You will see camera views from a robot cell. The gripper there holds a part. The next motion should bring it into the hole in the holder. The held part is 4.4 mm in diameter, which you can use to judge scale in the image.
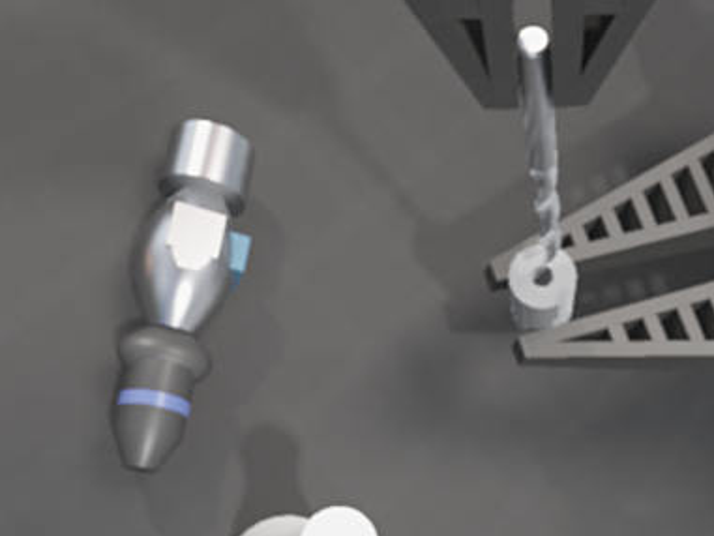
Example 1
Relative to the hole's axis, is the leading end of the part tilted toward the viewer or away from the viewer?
Toward
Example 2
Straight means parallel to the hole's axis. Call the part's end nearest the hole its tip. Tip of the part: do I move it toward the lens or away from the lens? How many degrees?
Away from the lens, 6°
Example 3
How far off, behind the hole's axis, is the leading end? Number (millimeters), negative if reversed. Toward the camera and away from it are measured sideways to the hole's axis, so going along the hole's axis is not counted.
+1.6
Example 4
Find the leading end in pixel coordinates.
[550, 256]
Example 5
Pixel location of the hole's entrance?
[542, 276]
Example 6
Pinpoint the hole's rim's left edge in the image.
[531, 275]
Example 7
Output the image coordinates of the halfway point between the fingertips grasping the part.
[535, 88]
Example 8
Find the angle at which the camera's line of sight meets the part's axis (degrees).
27
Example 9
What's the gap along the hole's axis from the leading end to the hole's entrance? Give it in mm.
6.7 mm
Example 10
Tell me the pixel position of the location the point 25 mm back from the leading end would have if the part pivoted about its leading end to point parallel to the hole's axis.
[553, 199]
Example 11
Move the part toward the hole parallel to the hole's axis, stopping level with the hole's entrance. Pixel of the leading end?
[549, 268]
